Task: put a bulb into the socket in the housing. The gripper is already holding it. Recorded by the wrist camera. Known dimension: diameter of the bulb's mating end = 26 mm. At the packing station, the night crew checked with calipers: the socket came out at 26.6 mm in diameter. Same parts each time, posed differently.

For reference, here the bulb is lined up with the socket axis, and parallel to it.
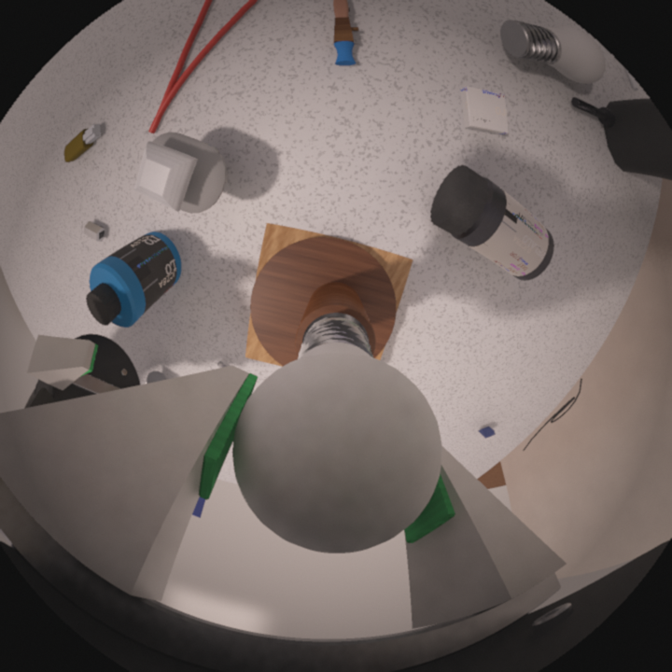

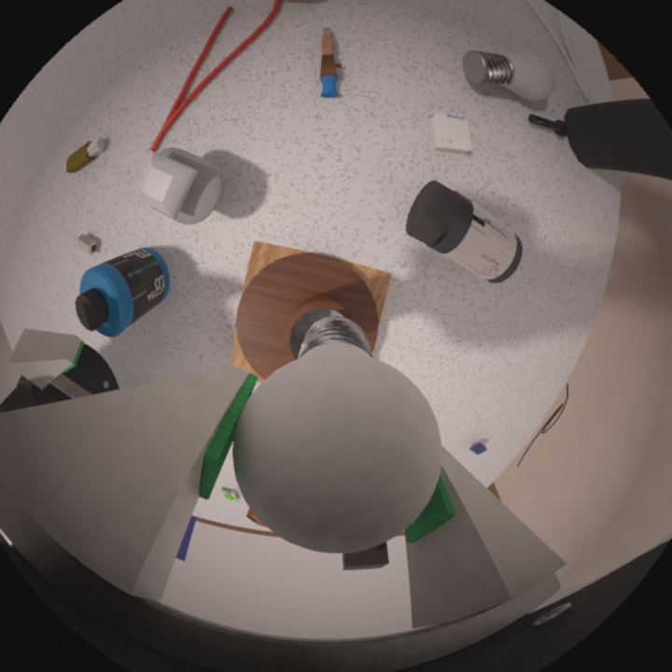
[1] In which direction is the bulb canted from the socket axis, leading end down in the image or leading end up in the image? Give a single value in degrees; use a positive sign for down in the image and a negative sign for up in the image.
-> -10
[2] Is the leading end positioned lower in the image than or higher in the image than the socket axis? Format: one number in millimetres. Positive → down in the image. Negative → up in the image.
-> 1.3
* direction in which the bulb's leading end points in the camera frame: [0.00, -0.36, 0.93]

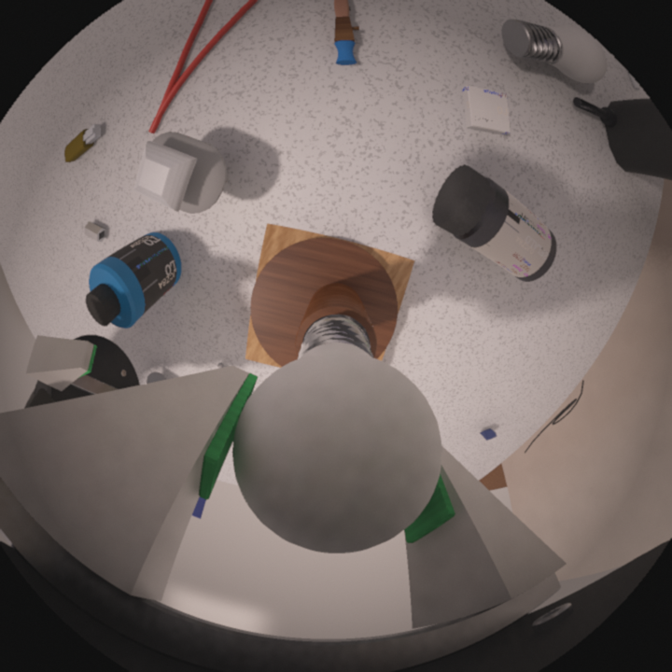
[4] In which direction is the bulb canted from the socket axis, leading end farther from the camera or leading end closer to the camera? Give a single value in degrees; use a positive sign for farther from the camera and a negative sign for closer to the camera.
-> 0
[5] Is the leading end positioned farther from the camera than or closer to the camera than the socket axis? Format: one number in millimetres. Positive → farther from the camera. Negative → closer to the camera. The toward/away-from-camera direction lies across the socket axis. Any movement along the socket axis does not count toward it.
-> -0.1
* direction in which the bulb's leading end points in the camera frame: [0.00, -0.36, 0.93]

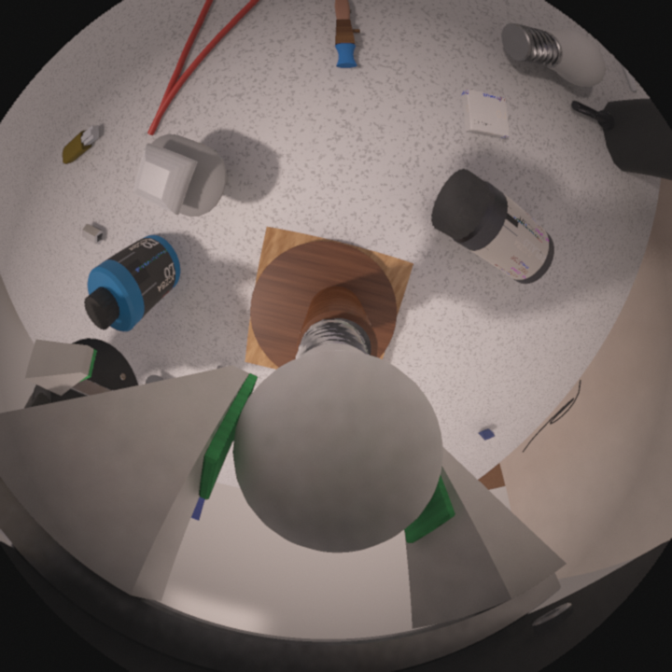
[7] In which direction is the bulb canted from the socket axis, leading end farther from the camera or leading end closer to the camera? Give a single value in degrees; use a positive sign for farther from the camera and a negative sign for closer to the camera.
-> 1
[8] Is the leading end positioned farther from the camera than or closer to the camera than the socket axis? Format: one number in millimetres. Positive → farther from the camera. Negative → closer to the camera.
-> -0.8
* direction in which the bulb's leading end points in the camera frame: [-0.03, -0.34, 0.94]

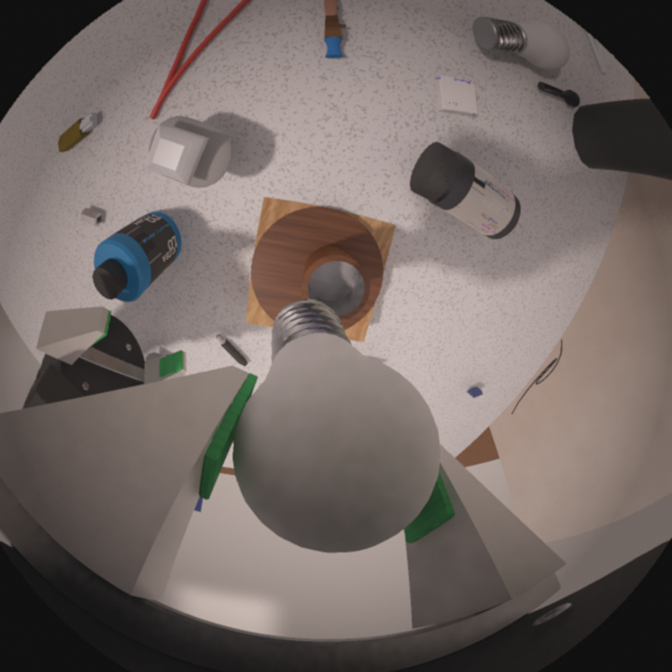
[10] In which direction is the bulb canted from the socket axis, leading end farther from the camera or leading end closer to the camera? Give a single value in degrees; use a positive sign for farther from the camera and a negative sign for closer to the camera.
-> -6
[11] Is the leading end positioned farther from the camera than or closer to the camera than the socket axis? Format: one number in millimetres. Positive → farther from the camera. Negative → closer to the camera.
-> 7.0
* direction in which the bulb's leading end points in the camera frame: [-0.21, -0.49, 0.85]

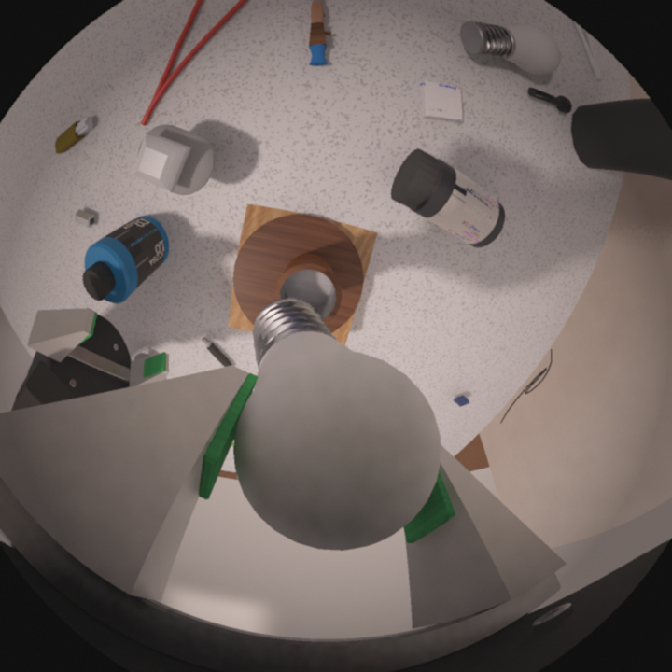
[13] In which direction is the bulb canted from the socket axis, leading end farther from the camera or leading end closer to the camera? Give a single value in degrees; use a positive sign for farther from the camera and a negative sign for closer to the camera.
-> -4
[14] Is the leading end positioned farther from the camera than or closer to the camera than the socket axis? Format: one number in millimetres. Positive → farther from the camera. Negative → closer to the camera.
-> 5.5
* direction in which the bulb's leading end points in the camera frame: [-0.34, -0.48, 0.81]
